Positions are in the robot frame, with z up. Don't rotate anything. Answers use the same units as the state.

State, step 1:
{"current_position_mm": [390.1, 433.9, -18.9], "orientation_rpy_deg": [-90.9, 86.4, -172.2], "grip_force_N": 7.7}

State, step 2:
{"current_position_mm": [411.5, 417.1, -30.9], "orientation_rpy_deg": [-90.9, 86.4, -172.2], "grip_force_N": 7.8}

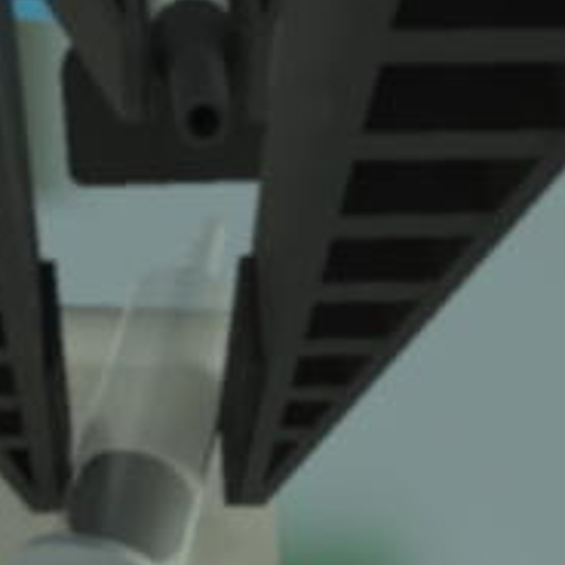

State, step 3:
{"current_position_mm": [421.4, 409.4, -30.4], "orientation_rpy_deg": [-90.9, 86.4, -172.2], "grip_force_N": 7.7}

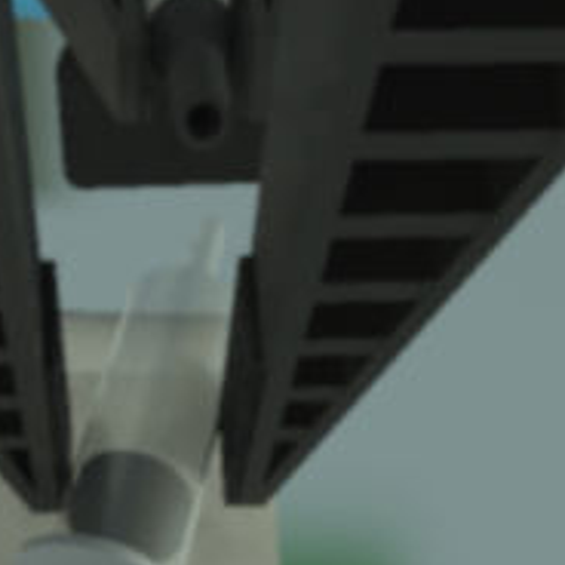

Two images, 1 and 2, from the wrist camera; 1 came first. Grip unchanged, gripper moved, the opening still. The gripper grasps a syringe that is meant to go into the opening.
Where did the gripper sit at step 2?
[411.5, 417.1, -30.9]
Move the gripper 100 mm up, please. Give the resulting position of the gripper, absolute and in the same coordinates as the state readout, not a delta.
[421.4, 409.4, 69.6]
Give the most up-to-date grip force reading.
7.7 N
